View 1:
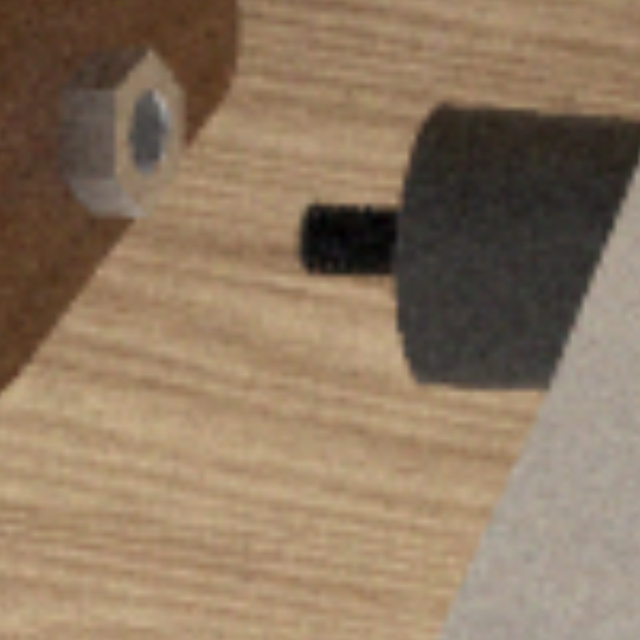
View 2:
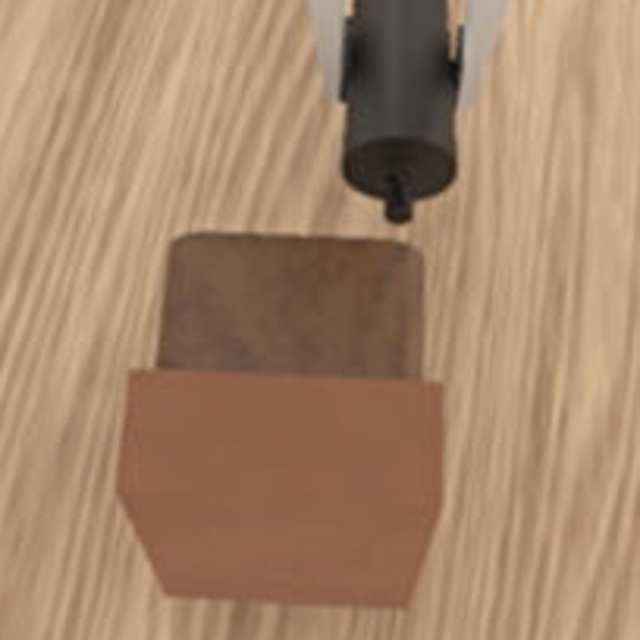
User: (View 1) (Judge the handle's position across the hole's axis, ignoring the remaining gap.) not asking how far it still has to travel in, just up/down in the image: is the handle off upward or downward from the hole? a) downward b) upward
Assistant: a

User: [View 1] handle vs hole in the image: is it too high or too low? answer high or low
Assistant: low

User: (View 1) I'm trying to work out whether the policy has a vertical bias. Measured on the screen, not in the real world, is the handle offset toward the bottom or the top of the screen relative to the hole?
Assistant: Bottom
